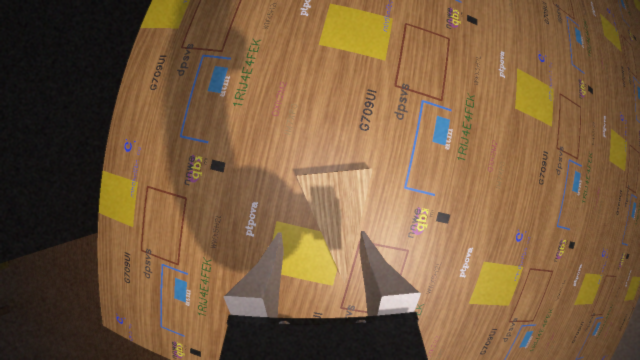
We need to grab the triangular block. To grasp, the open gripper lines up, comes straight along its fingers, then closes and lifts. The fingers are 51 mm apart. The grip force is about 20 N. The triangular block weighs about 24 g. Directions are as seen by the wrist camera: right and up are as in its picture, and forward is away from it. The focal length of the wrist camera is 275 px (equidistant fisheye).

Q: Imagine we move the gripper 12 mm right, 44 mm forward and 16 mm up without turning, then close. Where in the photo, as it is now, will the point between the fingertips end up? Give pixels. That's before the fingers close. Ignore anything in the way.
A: (336, 210)

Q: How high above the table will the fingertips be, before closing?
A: 8 mm

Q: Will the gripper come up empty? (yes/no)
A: no

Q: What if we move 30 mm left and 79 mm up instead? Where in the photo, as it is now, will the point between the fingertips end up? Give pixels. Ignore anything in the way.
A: (275, 121)

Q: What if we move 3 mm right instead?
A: (326, 241)

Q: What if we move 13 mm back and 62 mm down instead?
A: (321, 333)
